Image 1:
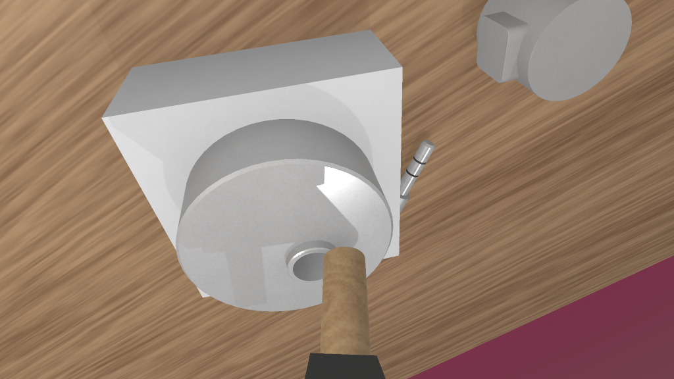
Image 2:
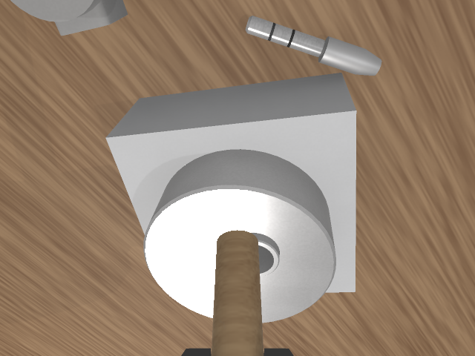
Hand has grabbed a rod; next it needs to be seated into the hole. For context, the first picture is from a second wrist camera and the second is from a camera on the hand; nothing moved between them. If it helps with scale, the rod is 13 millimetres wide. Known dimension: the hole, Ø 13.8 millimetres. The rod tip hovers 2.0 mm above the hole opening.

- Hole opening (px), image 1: [314, 267]
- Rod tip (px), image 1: [344, 259]
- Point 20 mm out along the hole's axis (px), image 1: [324, 323]
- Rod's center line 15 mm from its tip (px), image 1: [344, 303]
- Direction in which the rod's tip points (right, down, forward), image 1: [0.00, -0.70, 0.71]
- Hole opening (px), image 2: [252, 259]
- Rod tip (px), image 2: [237, 242]
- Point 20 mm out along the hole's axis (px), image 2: [247, 311]
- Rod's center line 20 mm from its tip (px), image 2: [237, 303]
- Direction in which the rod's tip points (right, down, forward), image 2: [0.00, -0.70, 0.71]
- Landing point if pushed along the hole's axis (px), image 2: [238, 238]
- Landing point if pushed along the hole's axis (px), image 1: [343, 254]
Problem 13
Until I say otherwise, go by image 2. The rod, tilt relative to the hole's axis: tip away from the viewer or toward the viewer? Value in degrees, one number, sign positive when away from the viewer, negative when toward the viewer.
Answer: -10
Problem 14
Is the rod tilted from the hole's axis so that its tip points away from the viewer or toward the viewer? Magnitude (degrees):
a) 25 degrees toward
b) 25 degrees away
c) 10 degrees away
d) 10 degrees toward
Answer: d
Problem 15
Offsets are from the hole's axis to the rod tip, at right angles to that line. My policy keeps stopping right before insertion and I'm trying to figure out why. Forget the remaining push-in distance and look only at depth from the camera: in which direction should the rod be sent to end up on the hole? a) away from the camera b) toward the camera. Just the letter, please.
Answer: a
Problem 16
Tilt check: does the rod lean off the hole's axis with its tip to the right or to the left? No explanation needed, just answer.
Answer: Left
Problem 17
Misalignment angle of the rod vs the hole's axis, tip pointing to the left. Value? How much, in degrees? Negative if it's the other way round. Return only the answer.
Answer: 7
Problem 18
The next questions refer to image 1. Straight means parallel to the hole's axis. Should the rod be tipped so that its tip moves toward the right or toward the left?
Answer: Its tip should move toward the left.
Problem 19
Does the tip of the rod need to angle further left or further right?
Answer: Further left
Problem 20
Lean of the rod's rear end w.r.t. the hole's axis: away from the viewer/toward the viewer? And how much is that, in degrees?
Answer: 4 degrees away
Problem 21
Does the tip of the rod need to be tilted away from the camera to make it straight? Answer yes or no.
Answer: yes
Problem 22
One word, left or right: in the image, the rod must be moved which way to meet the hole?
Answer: left
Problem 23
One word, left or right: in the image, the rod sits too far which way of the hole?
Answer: right
